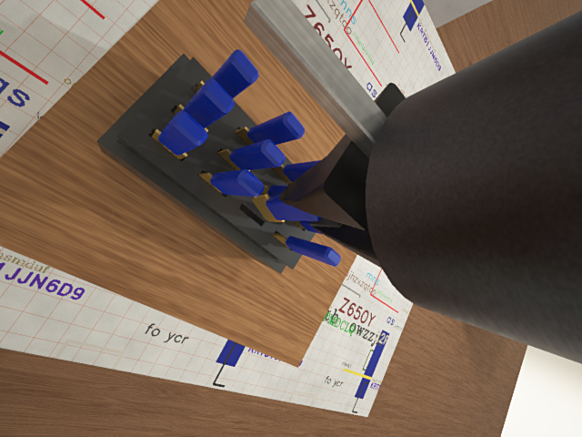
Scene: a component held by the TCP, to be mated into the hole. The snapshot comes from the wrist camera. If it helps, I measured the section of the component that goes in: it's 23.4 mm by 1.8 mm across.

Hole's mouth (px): (252, 215)
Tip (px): (259, 209)
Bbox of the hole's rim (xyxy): [239, 203, 264, 226]
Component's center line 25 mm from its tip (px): (270, 208)
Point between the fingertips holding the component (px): (301, 209)
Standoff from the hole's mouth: 11.5 mm
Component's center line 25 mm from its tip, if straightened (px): (274, 212)
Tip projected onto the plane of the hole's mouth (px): (253, 208)

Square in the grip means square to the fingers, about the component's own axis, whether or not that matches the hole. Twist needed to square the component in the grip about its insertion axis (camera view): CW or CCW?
CCW

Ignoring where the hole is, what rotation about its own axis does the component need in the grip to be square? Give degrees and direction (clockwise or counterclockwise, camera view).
17° counterclockwise

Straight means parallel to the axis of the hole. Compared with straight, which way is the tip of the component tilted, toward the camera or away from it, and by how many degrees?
Away from the camera, 9°

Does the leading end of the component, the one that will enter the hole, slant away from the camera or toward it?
away

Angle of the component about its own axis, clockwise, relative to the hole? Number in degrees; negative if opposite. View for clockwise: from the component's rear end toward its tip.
17

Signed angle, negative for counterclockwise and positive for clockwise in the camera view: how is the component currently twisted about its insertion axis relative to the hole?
17°

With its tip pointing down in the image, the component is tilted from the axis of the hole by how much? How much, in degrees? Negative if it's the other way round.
4

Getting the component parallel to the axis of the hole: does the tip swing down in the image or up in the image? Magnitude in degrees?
4° up
